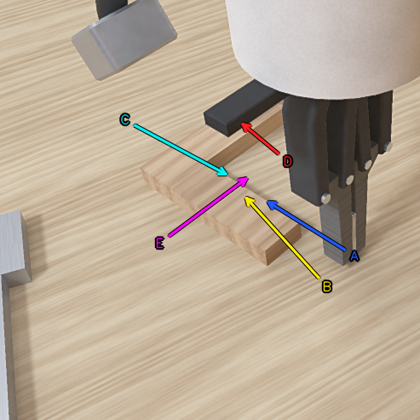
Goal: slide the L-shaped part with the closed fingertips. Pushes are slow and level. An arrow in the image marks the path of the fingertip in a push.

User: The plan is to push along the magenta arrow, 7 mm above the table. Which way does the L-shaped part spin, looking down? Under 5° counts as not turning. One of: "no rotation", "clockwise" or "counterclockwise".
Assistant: counterclockwise

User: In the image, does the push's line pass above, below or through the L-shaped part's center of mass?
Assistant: Below it

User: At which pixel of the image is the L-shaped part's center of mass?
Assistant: (224, 172)

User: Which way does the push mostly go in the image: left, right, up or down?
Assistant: right

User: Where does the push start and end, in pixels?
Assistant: From (169, 235) to (246, 178)
